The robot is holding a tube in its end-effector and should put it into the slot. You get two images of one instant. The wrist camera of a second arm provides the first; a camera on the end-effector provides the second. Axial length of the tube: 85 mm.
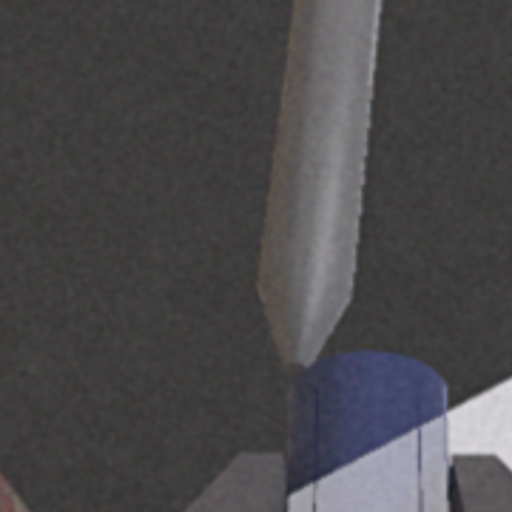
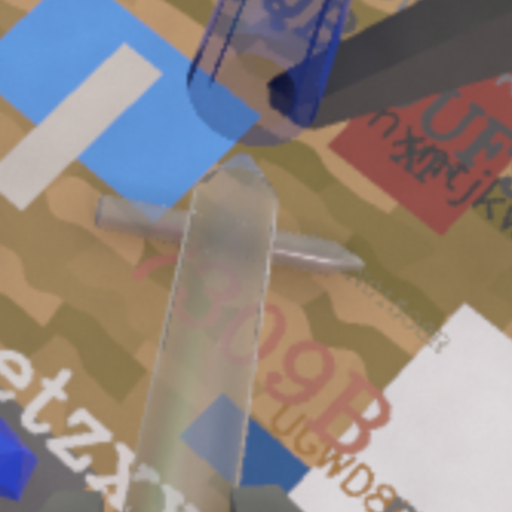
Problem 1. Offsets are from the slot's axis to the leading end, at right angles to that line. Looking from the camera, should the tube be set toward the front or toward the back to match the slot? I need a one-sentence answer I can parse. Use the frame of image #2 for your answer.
It should be set toward the front.

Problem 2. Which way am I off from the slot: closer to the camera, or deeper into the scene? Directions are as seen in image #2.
Deeper into the scene.

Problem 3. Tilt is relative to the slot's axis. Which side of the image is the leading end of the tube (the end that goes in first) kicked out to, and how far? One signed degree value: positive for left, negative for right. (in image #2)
5.1°

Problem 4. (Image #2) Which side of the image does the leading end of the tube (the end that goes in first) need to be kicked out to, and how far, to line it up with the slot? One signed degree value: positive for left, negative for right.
-5.1°

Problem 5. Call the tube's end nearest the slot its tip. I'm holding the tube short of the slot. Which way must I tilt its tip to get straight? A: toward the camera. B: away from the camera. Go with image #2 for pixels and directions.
A
